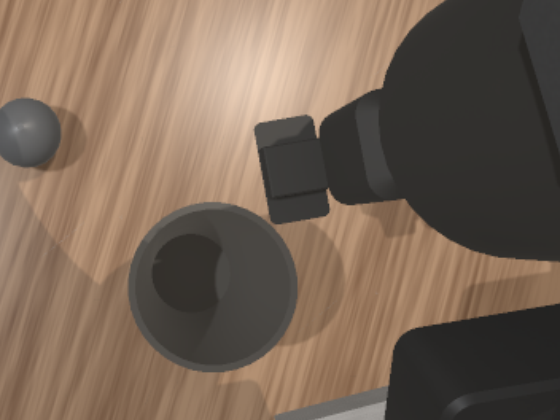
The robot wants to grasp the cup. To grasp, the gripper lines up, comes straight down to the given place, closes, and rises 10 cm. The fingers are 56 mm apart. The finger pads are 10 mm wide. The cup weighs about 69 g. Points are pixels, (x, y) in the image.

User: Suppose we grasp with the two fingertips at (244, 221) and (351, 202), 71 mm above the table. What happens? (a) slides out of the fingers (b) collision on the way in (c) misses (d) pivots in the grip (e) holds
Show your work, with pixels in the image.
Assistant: Way in: a finger hits the cup at (252, 222).
Answer: b
